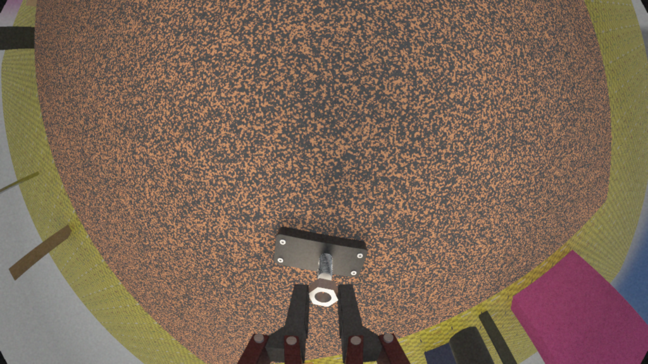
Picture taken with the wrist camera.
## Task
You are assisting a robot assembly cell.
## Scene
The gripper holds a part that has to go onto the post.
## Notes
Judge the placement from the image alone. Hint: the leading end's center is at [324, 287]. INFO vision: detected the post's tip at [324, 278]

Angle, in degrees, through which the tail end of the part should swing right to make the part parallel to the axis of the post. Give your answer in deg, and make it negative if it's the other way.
4
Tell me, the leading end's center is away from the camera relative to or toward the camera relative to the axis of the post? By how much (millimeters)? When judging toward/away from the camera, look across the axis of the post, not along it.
Toward, 0.1 mm
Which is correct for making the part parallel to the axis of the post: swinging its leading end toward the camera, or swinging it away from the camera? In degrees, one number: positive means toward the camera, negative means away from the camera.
0
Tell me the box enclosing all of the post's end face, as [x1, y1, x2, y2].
[317, 272, 332, 283]
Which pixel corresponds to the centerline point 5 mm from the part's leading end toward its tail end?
[323, 293]
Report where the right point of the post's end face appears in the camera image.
[332, 278]
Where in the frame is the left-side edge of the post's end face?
[317, 277]
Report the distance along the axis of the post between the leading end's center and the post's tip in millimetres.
9.1 mm
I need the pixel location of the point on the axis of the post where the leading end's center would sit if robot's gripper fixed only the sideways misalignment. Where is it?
[324, 287]
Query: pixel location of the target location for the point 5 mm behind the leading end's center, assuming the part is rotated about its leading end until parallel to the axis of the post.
[324, 293]
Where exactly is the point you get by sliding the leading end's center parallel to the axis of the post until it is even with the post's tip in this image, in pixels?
[324, 278]
